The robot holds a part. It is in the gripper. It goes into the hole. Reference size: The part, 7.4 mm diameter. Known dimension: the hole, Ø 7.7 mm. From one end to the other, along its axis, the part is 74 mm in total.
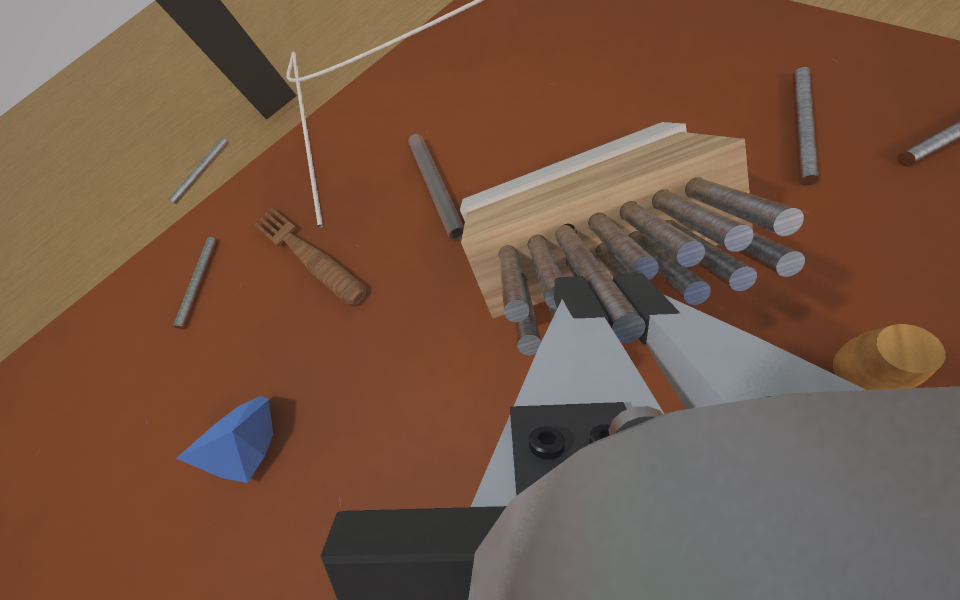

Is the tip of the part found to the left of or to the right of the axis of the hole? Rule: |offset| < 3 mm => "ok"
ok

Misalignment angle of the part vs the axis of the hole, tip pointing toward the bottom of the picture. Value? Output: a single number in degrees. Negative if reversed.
0.1

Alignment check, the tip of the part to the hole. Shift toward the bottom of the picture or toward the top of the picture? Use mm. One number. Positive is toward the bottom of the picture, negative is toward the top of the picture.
0.4

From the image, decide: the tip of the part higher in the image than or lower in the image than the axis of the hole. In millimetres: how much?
higher, 0.4 mm

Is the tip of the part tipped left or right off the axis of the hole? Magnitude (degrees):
left, 0.7°
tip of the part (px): (564, 234)
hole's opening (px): (567, 233)
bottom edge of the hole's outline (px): (566, 242)
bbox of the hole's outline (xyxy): [557, 223, 576, 242]
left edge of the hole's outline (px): (557, 233)
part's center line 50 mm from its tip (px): (598, 285)
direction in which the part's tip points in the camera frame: [0.00, -0.43, 0.90]
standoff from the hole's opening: 3.1 mm
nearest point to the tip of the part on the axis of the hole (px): (568, 235)
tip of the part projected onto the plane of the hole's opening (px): (562, 232)
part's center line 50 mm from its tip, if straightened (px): (596, 285)
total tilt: 0.7°
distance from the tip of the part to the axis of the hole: 1.8 mm
